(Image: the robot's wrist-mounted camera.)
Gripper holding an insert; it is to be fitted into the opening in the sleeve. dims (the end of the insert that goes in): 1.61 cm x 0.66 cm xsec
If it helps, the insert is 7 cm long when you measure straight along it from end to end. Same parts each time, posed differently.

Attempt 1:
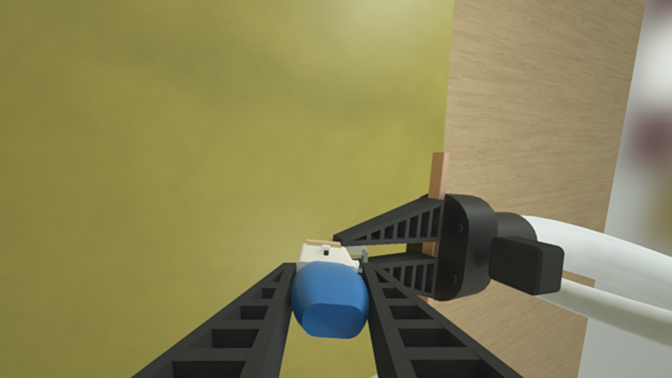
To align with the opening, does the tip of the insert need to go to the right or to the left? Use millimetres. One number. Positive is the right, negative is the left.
12
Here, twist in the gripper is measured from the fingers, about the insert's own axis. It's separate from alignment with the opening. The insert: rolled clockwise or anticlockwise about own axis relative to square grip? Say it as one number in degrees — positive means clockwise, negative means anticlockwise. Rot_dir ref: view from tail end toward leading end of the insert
6
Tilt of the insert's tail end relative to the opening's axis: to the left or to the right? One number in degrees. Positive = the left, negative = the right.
-3
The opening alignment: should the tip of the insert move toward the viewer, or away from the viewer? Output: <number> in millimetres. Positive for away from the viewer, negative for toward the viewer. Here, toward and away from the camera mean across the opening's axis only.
12
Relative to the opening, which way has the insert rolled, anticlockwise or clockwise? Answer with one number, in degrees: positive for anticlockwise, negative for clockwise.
-2
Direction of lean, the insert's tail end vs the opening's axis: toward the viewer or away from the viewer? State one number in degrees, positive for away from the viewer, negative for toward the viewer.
0
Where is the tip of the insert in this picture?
(322, 247)
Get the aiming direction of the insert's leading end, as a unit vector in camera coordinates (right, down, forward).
[-0.09, -0.06, 0.99]

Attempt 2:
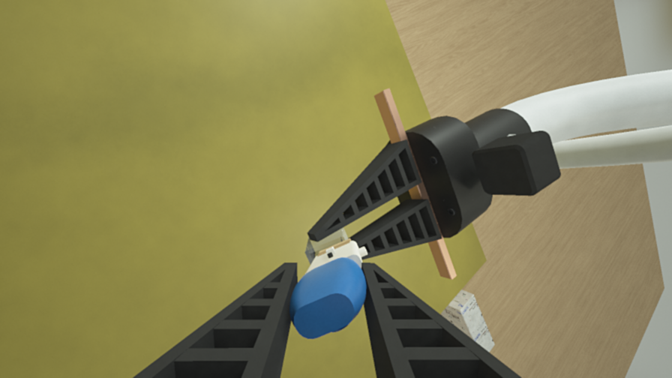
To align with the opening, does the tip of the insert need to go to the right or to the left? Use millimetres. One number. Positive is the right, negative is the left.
-5
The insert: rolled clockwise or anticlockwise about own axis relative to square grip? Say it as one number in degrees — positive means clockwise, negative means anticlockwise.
-25
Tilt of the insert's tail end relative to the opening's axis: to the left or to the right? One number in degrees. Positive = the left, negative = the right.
4
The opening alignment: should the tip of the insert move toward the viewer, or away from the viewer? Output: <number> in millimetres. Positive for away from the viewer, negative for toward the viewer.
3
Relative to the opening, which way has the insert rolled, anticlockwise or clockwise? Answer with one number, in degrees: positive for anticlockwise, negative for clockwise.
2
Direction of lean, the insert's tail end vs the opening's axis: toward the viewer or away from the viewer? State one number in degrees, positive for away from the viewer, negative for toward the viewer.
-9
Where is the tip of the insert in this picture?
(337, 250)
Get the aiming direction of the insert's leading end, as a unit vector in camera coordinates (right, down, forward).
[0.05, -0.02, 1.00]

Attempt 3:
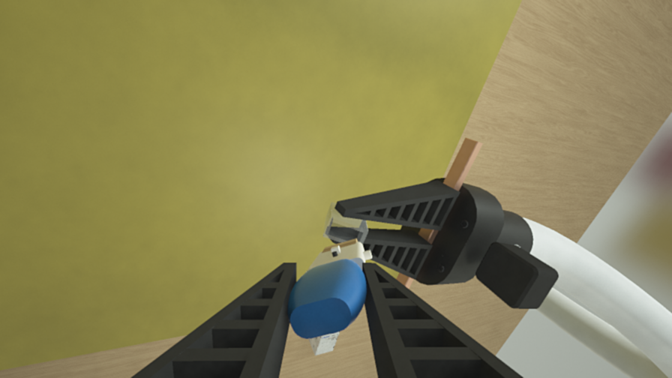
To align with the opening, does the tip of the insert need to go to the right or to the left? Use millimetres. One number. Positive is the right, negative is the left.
2
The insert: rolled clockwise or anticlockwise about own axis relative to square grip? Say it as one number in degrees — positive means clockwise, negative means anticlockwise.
-17
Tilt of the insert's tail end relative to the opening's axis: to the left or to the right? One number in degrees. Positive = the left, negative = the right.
5
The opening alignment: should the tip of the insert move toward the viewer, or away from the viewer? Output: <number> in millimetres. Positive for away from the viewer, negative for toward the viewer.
-4
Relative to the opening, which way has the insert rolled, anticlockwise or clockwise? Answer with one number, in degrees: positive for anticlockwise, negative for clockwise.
38
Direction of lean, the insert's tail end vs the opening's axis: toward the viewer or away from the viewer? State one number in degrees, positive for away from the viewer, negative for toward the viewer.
-15
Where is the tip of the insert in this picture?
(342, 249)
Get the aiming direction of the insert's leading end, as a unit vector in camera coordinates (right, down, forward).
[0.10, -0.04, 0.99]

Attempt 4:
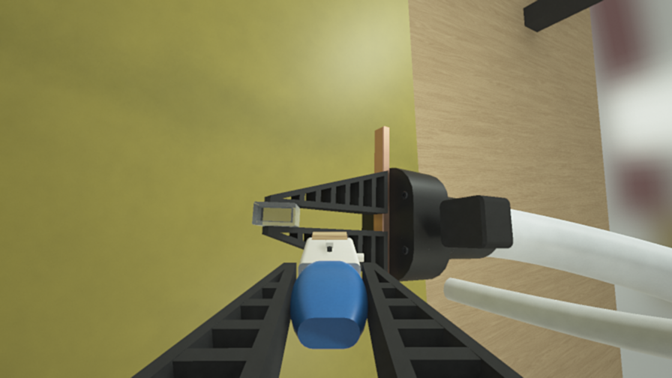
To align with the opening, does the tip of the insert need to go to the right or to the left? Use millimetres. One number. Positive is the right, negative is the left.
-27
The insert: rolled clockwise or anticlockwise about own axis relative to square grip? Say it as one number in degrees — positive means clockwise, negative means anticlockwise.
0
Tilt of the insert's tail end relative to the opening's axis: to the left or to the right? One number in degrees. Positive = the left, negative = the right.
1
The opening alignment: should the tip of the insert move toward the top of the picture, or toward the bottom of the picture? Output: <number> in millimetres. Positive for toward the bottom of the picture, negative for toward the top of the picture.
-12
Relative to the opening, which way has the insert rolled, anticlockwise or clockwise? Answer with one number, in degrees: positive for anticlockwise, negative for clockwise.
2
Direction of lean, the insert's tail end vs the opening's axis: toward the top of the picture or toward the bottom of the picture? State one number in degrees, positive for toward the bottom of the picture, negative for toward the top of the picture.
19
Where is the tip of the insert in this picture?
(329, 238)
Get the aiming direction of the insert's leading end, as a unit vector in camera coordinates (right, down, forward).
[-0.02, -0.17, 0.98]

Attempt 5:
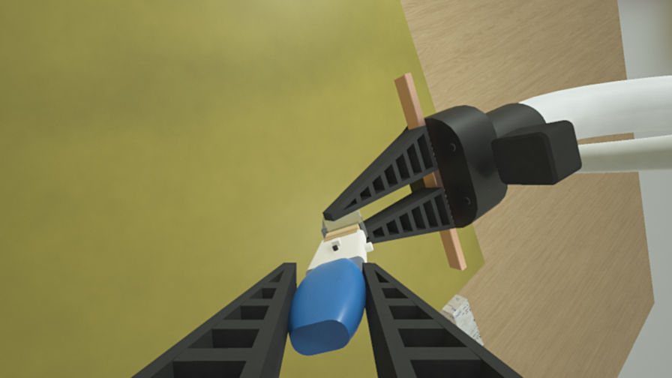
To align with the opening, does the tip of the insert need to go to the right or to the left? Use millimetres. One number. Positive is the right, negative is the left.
0
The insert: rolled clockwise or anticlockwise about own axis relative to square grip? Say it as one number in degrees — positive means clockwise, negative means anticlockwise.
-21
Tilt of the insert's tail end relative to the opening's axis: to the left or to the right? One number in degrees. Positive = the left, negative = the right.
8
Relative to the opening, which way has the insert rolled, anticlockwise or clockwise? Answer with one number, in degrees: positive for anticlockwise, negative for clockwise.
1
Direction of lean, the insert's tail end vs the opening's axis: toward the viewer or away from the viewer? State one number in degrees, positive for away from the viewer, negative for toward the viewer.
2
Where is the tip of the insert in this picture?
(344, 234)
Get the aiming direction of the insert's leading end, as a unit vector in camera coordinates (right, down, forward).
[0.12, -0.22, 0.97]

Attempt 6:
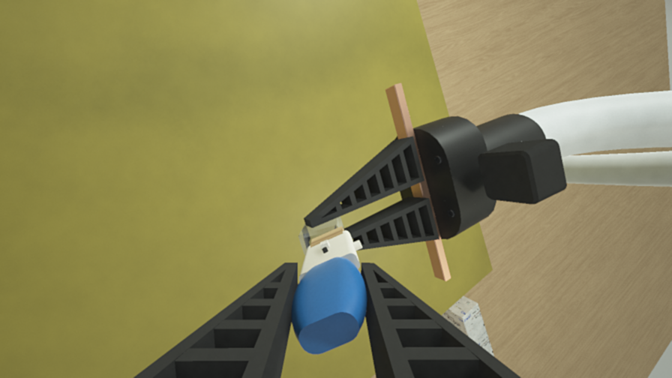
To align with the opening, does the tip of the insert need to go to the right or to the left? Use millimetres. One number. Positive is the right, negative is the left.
-4
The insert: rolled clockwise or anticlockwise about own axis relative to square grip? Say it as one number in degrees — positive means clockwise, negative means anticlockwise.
-25
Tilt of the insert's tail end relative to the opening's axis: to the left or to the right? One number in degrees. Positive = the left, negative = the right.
-3
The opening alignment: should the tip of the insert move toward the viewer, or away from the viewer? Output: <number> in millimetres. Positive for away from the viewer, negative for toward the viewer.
4
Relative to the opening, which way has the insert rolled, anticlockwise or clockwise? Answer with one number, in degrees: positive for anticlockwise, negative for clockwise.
7
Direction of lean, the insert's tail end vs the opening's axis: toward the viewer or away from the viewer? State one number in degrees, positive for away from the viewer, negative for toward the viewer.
-2
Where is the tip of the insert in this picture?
(329, 238)
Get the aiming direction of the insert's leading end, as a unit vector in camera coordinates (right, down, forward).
[-0.02, -0.17, 0.98]
